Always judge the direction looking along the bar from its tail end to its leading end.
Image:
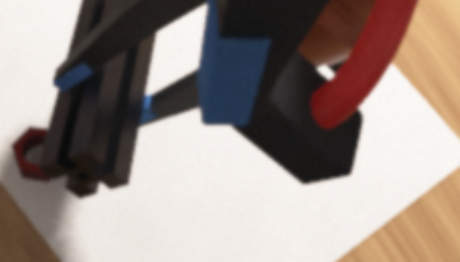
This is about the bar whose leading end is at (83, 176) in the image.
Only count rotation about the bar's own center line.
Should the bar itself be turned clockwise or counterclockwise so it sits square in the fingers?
clockwise
